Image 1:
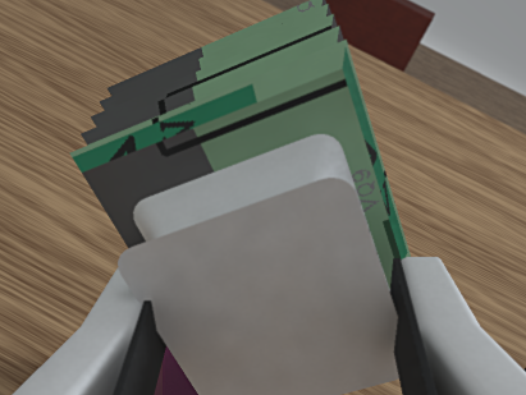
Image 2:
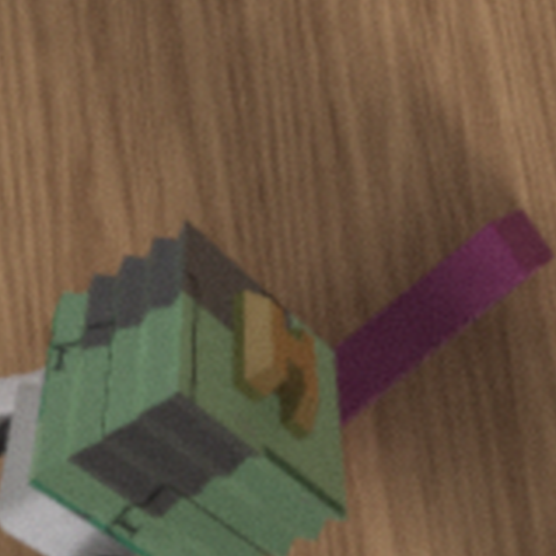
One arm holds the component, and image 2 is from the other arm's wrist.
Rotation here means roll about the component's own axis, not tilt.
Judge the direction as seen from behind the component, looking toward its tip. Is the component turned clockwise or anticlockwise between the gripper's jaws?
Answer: anticlockwise
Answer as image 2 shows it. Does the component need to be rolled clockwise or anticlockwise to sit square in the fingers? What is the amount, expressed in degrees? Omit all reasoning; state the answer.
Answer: anticlockwise, 18.9°
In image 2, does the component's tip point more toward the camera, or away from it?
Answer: toward
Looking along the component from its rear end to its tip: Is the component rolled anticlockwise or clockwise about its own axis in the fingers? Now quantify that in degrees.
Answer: anticlockwise, 18.9°
